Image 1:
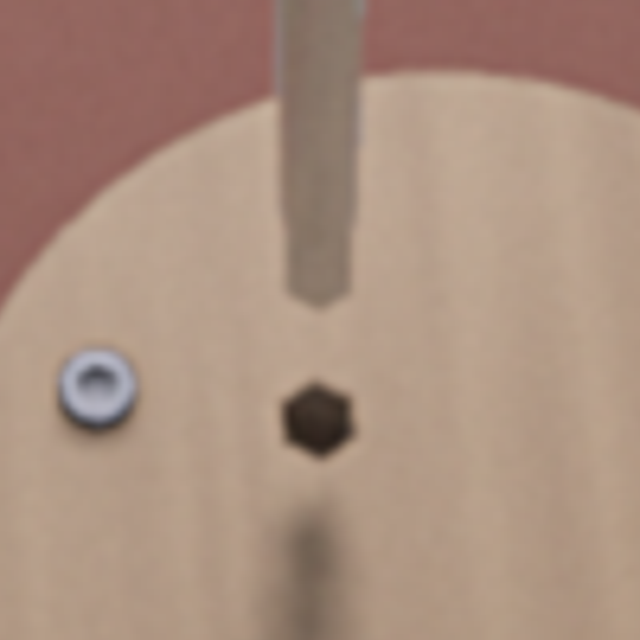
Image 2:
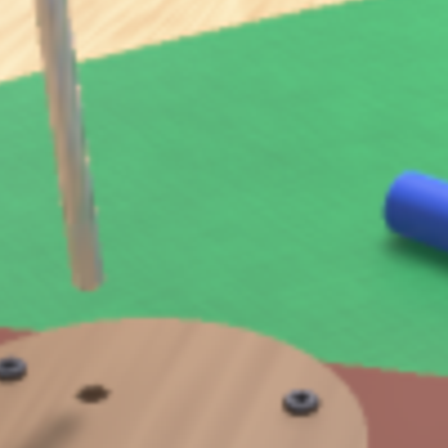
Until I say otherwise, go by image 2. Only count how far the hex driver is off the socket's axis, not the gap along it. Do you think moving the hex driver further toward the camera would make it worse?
No

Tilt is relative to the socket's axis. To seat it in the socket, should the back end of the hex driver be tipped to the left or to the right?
right

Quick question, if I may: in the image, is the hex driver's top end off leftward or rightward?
It is off 3° leftward.

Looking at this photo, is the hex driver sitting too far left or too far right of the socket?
It's sitting too far right.

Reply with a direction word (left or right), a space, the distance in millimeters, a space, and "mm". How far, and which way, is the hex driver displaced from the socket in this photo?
right 1 mm
